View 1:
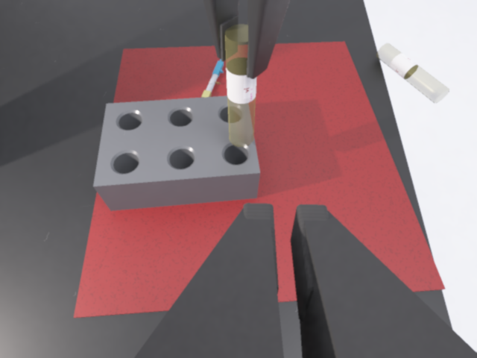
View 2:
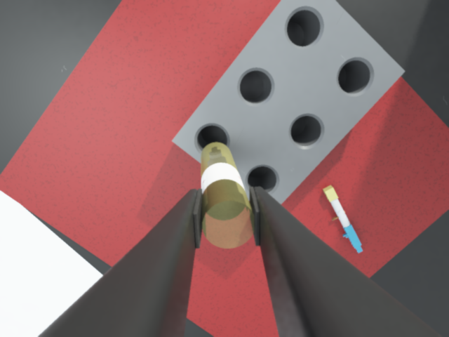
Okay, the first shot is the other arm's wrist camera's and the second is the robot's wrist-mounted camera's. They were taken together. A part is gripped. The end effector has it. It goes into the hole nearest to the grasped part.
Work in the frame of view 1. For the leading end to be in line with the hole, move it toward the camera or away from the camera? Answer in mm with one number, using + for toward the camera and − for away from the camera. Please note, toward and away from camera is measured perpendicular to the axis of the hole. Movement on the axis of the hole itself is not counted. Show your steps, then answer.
Leading end at (241, 138), hole at (236, 153)
Gap along the axis ≈ 9.6 mm
Pushed straight in, it lands at (241, 145)
Its miss has a component of 7.9 px away from the camera
Scale that way ≈ 0.92 px/mm
Offset = 7.9 / 0.92 = 8.6 mm
So: 8.6
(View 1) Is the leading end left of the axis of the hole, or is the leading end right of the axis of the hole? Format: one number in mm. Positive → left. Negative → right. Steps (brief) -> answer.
Leading end at (241, 138), hole at (236, 153)
Gap along the axis ≈ 9.6 mm
Pushed straight in, it lands at (241, 145)
Its miss has a component of 4.6 px right
Scale that way ≈ 1.15 px/mm
Offset = 4.6 / 1.15 = 4.0 mm
So: -4.0
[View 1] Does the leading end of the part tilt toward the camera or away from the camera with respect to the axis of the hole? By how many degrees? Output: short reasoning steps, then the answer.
If it were straight, the part would be seen about 39° from end-on
It's seen about 43° from end-on
Its rear end leans 43 - 39 = 4° away from the camera, so its leading end points toward the camera
So: 4° toward
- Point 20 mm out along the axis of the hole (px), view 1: (236, 138)
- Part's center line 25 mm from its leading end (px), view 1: (241, 117)
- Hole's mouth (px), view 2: (212, 141)
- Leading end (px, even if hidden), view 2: (216, 156)
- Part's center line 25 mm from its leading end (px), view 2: (218, 168)
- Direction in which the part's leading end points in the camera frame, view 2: [-0.09, -0.33, 0.94]
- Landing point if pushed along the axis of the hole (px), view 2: (216, 153)
